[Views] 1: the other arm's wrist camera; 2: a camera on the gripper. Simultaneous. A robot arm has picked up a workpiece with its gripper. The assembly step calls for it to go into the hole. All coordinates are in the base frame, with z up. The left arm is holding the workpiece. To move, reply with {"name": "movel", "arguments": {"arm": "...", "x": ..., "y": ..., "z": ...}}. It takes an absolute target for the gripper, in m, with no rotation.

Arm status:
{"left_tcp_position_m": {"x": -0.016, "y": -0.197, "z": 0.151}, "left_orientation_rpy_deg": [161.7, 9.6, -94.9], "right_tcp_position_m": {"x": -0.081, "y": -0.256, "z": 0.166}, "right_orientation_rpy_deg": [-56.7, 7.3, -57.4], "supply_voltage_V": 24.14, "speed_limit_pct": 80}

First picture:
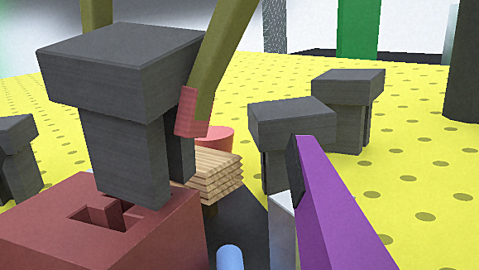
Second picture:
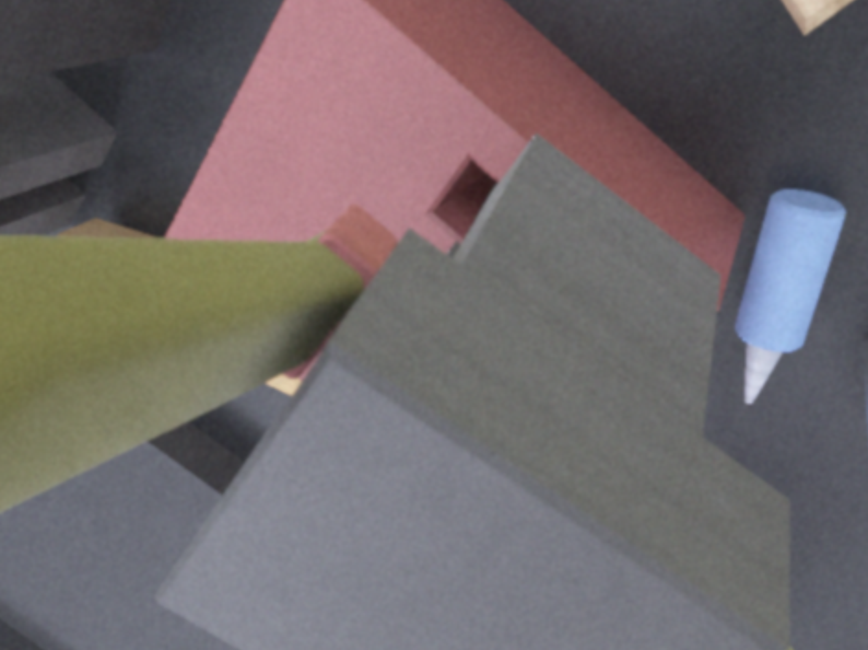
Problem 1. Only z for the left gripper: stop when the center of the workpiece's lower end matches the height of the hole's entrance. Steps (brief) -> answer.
Now at {"x": -0.016, "y": -0.197, "z": 0.151}
Move by {"x": 0.000, "y": 0.000, "z": -0.008}
x: -0.016 + 0.000 = -0.016
y: -0.197 + 0.000 = -0.197
z: 0.151 - 0.008 = 0.143
Answer: {"name": "movel", "arguments": {"arm": "left", "x": -0.016, "y": -0.197, "z": 0.143}}
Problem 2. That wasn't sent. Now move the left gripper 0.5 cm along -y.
{"name": "movel", "arguments": {"arm": "left", "x": -0.016, "y": -0.202, "z": 0.151}}
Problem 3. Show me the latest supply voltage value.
24.14 V
